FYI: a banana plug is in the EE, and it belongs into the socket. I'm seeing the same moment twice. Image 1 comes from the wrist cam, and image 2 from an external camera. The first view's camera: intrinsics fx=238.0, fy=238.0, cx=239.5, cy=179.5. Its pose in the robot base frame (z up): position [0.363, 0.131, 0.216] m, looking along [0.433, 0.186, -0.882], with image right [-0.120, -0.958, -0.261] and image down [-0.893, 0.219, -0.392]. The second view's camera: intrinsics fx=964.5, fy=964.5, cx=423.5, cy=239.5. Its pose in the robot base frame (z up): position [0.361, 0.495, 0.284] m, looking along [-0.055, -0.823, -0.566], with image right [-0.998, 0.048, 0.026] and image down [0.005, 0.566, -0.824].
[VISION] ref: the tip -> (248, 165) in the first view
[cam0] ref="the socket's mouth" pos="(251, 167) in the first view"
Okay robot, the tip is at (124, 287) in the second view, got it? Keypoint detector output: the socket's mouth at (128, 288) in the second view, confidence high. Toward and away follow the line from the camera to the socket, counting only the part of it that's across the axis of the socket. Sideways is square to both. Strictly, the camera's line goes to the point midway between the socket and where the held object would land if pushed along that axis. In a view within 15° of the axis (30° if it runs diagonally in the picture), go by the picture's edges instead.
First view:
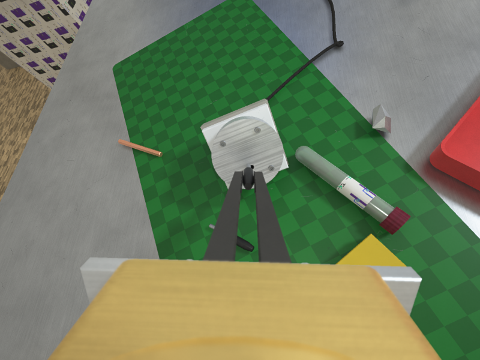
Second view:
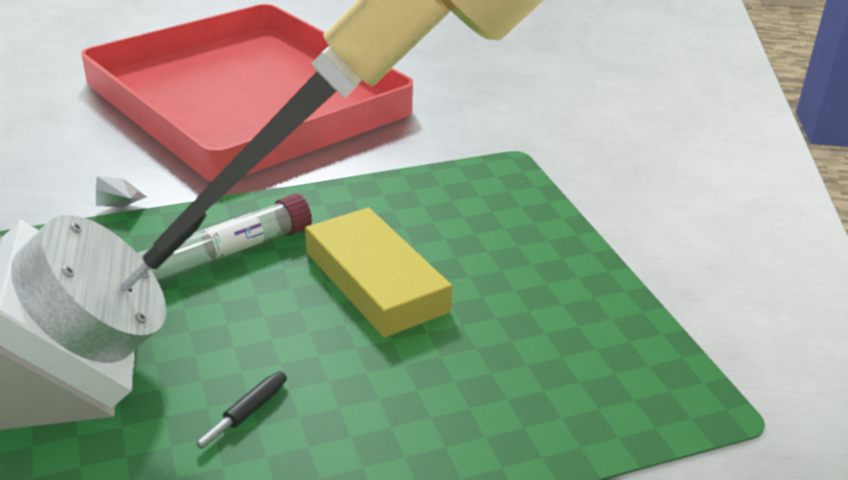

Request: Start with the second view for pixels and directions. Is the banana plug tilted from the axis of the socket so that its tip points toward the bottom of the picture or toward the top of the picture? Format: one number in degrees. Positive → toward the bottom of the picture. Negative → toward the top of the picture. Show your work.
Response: Tip at (124, 287)
20 mm back along its center line: (153, 259)
If it were straight, that would be at (155, 259)
The difference has a component of 1.5 px toward the top of the picture
At about 2.41 px/mm, that's 1.5 / 2.41 = 0.6 mm
Its back end leans asin(0.6 / 20) = 2° that way, so its tip points toward the bottom of the picture
So: 2

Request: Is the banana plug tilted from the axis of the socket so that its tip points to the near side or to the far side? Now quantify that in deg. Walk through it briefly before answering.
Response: If it were straight, the banana plug would be seen about 61° from end-on
It's seen about 57° from end-on
Its back end leans 61 - 57 = 4° to the near side, so its tip points to the far side
So: far side, 4°

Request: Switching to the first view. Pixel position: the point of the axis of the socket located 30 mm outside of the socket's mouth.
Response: (254, 179)

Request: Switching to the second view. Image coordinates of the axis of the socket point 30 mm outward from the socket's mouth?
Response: (175, 245)

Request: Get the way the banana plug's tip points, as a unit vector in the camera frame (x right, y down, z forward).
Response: [-0.72, 0.62, 0.31]

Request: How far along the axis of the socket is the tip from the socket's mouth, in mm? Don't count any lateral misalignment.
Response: 0.2 mm

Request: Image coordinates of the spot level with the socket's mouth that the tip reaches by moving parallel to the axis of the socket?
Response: (123, 288)

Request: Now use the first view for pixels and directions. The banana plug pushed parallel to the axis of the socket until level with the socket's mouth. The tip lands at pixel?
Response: (248, 165)
